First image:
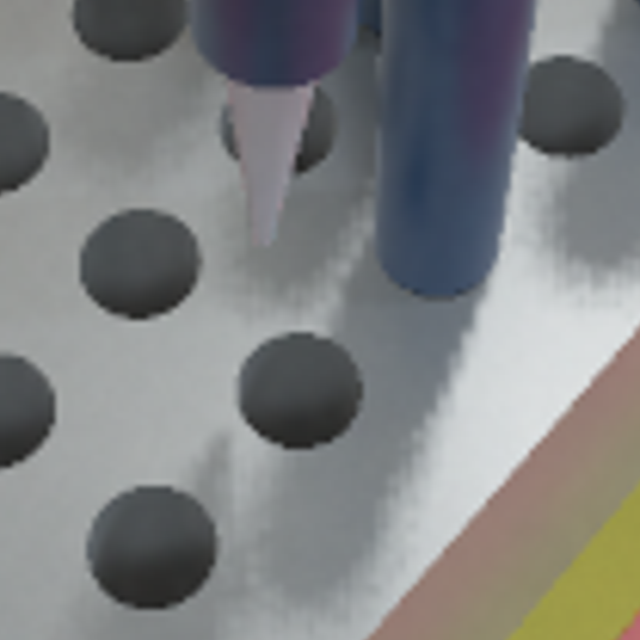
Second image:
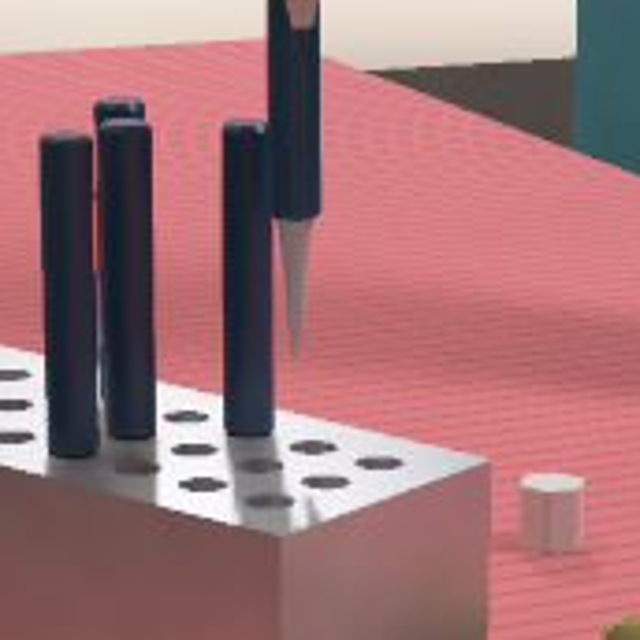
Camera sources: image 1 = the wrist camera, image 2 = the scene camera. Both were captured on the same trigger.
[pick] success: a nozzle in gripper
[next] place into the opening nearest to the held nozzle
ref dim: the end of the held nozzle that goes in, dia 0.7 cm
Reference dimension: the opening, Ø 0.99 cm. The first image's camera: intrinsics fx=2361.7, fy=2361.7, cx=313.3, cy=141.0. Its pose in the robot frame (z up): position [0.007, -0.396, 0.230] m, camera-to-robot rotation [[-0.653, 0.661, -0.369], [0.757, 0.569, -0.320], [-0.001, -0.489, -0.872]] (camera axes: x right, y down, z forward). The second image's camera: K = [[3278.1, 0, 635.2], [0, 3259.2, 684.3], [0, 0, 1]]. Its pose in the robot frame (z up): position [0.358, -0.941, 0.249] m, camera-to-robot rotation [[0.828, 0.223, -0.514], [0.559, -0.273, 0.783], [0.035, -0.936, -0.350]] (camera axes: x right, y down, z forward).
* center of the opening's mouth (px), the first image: (299, 390)
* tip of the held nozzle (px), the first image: (262, 238)
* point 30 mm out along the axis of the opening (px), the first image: (296, 212)
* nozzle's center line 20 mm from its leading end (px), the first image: (269, 96)
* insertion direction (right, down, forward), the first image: [0.00, 0.49, 0.87]
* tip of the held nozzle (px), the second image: (295, 359)
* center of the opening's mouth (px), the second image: (313, 447)
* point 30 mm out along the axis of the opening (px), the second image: (313, 303)
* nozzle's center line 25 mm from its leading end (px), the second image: (294, 235)
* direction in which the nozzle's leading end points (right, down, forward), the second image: [-0.02, 0.95, 0.31]
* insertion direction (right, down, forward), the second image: [-0.03, 0.94, 0.35]
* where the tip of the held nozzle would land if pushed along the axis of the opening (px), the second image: (295, 451)
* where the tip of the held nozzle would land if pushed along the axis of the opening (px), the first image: (267, 348)
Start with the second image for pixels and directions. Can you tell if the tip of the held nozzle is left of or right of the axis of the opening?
left
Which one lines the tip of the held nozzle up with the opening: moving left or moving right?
right
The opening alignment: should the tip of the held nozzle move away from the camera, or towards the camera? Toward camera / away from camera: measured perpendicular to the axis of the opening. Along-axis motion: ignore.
away
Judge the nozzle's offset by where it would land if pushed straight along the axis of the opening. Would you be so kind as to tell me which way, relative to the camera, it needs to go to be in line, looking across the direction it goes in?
Away from the camera
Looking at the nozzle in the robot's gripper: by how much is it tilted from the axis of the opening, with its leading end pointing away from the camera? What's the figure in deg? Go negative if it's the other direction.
-2
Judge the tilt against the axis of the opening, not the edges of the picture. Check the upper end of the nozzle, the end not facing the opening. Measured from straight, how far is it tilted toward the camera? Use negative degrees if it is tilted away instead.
-2°
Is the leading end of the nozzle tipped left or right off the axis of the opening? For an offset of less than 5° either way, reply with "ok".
ok
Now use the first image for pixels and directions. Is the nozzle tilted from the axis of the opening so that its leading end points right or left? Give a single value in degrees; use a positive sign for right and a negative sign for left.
-2
